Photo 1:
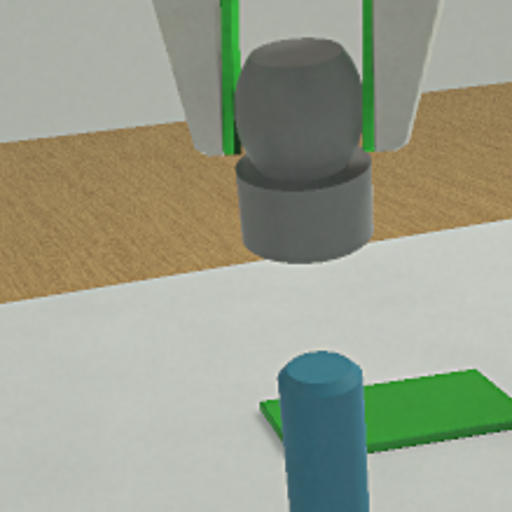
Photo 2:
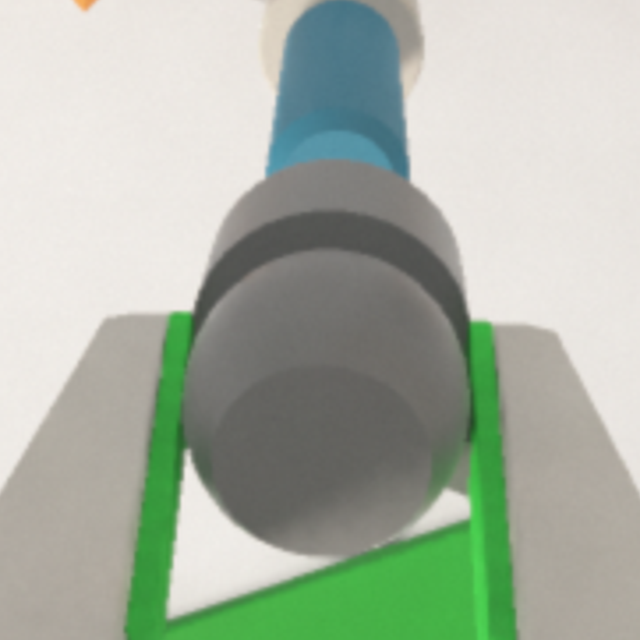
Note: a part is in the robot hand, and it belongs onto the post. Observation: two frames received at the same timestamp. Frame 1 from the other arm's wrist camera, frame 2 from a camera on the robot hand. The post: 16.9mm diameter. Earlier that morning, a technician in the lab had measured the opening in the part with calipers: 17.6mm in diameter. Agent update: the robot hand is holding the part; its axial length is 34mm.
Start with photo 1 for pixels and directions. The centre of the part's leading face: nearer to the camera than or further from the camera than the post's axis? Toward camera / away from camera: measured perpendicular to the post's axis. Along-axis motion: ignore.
nearer

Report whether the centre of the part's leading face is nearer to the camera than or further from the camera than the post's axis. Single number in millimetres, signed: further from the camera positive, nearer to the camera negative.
-2.7

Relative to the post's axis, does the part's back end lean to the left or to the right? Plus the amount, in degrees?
0°

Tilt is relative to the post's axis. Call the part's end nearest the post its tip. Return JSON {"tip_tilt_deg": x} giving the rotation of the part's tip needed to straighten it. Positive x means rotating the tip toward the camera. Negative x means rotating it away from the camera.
{"tip_tilt_deg": 4}

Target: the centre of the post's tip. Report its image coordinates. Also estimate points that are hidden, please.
[319, 366]

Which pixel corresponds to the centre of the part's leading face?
[307, 233]

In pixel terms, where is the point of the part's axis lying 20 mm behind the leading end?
[300, 131]

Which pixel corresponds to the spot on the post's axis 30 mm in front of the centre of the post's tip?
[309, 226]

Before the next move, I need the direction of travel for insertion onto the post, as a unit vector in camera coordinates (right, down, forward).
[0.11, 0.90, 0.41]

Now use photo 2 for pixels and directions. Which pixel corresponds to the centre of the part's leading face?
[335, 279]

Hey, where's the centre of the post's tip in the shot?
[337, 183]

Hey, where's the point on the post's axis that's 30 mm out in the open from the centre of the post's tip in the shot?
[334, 306]

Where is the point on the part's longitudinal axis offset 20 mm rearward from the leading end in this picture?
[328, 374]

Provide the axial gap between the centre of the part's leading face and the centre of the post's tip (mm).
29.7

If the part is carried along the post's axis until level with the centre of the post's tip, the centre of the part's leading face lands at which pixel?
[338, 161]

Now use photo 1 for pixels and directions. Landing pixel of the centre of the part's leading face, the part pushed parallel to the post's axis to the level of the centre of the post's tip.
[317, 373]

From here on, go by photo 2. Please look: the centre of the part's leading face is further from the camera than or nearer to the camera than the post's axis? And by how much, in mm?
2.7 mm nearer

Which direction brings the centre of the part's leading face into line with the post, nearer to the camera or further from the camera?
further
